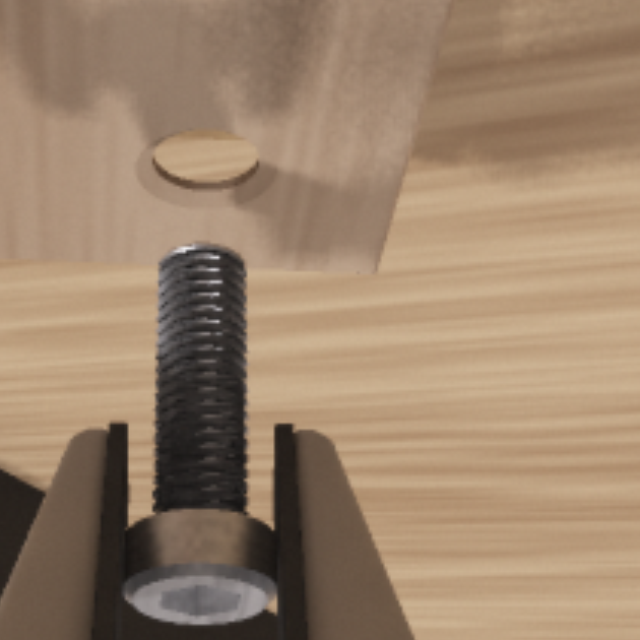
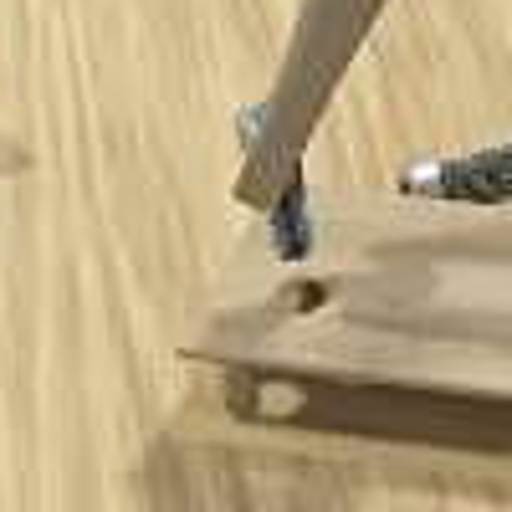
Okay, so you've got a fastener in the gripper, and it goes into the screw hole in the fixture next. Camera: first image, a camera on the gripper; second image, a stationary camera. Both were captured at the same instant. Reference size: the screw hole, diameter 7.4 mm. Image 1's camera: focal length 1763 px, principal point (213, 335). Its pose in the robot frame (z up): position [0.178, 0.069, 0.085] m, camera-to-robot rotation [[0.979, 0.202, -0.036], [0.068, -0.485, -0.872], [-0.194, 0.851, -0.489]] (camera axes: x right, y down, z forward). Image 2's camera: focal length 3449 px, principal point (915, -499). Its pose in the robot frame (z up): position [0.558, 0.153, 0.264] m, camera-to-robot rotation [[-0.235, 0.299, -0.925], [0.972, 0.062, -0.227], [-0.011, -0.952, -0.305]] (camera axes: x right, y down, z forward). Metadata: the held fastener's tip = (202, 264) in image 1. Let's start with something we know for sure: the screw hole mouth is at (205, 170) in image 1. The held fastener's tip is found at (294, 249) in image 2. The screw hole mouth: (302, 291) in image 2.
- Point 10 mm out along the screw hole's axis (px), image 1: (204, 297)
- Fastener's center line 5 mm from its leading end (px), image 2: (289, 220)
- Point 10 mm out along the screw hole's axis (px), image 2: (292, 234)
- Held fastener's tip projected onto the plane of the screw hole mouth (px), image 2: (301, 290)
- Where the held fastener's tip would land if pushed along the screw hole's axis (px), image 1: (203, 172)
